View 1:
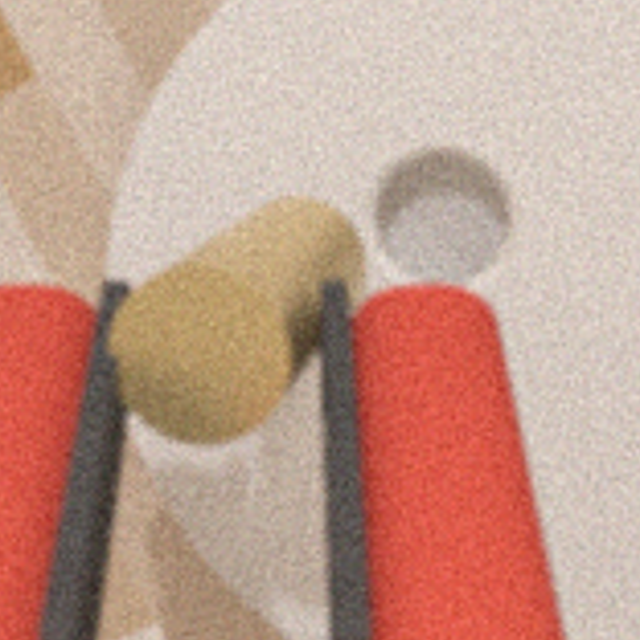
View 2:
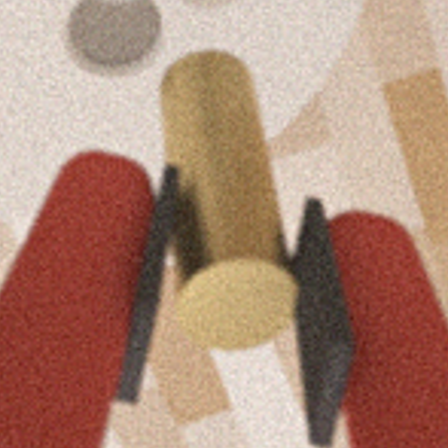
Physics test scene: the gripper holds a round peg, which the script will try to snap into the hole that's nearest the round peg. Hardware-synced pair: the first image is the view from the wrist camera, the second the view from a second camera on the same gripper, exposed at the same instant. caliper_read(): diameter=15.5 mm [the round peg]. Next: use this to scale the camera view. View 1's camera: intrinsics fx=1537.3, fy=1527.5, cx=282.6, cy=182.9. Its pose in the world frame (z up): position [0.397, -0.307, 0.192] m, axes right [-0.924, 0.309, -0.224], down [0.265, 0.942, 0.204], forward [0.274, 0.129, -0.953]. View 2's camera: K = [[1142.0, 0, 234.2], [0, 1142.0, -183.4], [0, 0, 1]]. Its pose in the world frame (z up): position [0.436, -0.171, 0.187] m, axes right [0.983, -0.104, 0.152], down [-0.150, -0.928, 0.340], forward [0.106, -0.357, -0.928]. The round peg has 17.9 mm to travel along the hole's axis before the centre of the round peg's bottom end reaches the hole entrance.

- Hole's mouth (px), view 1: (439, 222)
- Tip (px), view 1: (298, 265)
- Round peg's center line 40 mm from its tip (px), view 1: (208, 347)
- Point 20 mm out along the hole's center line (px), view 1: (416, 265)
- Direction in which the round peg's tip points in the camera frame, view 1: [0.20, -0.12, 0.97]
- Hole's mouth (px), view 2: (116, 29)
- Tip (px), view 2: (206, 89)
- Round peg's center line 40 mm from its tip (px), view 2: (235, 286)
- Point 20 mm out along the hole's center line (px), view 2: (123, 96)
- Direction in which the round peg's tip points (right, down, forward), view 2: [-0.11, -0.41, 0.91]
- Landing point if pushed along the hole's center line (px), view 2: (193, 31)
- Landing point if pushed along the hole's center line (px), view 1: (329, 227)
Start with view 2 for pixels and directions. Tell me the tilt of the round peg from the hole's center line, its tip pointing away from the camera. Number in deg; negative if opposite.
-4
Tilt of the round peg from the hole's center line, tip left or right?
Right
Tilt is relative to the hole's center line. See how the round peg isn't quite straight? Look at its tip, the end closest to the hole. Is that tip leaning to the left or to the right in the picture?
Right
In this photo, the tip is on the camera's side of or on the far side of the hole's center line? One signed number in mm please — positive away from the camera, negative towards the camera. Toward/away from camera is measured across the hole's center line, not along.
3.2
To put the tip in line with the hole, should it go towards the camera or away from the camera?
Towards
